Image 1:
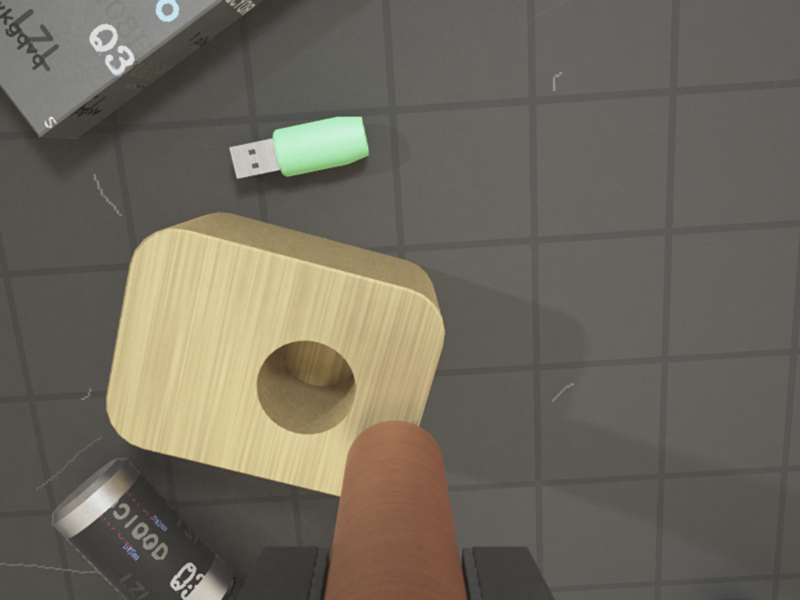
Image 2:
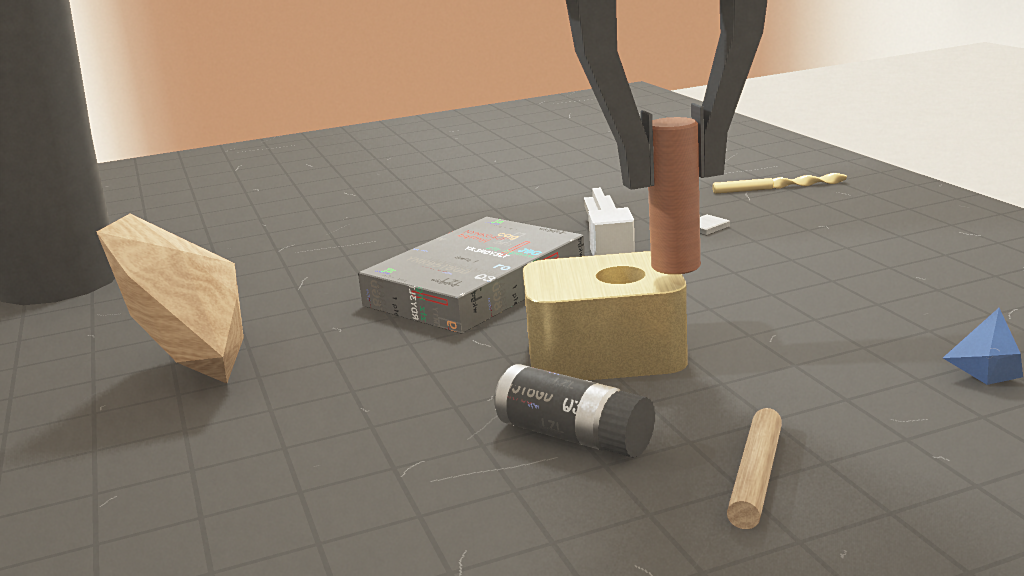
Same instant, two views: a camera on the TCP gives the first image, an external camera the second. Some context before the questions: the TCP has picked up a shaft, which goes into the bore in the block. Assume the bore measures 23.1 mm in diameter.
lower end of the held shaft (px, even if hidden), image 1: [394, 464]
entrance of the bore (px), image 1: [306, 388]
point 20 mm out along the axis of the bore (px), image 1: [293, 422]
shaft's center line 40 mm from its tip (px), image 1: [395, 566]
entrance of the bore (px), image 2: [620, 274]
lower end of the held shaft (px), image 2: [675, 267]
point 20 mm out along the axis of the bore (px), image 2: [618, 234]
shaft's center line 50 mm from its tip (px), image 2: [672, 159]
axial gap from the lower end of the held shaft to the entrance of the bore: 6 mm
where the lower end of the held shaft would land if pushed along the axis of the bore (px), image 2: [676, 278]
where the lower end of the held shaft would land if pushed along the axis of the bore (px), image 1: [394, 453]
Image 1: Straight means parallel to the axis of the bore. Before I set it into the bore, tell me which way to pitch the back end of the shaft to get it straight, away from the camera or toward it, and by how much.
Away from the camera by 2°
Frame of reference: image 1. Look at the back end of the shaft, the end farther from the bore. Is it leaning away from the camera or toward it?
Toward it
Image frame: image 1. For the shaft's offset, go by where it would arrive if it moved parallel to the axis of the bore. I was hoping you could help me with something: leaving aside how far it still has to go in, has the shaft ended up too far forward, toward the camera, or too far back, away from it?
back
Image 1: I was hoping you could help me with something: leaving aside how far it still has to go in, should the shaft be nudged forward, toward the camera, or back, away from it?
forward
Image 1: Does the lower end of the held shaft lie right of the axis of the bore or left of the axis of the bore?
right
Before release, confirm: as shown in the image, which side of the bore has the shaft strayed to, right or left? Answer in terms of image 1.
Right
